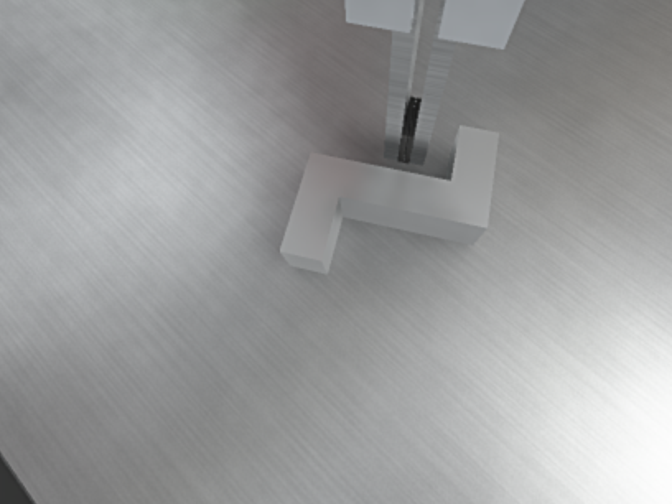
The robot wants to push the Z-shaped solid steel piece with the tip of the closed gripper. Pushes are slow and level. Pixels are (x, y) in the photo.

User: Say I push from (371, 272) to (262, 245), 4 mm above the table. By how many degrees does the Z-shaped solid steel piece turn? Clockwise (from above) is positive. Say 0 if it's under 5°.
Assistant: 22
